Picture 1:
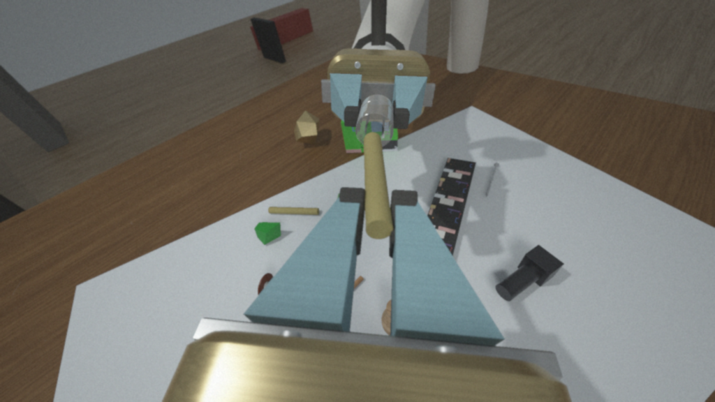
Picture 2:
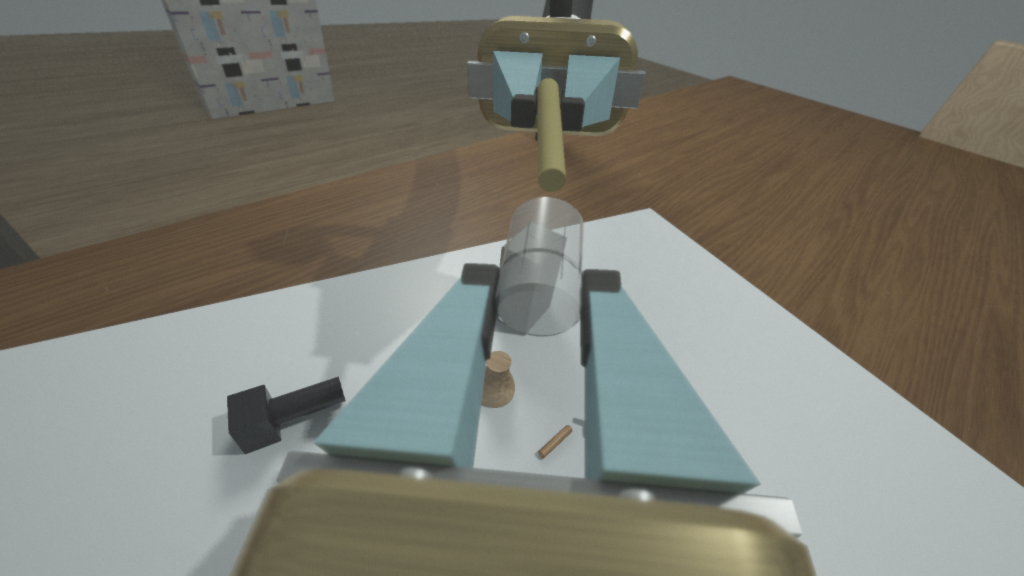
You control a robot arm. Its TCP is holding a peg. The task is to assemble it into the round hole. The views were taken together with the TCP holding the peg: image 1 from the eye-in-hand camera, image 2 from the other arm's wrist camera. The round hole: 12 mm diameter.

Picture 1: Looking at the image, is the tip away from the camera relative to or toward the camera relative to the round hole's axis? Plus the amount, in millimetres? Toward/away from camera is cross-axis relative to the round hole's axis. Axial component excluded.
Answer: Toward, 3 mm
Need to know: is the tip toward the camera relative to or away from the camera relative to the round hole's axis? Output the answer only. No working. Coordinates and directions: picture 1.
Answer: Toward
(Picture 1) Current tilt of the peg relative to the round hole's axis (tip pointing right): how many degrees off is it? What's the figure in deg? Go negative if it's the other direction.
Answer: -5
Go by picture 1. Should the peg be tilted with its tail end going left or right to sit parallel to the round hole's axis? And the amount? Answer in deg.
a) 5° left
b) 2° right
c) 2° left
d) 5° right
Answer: a
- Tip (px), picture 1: (372,140)
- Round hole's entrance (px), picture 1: (374,131)
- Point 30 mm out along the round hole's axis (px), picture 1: (371,155)
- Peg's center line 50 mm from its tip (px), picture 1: (376,196)
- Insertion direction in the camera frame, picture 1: [0.10, -0.62, 0.78]
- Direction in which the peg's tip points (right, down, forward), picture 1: [0.01, -0.63, 0.78]
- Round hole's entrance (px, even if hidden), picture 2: (546,225)
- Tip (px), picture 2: (551,180)
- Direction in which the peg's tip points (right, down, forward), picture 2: [-0.04, 0.78, -0.63]
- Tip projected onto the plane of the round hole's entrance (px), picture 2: (547,217)
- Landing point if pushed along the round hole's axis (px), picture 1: (374,126)
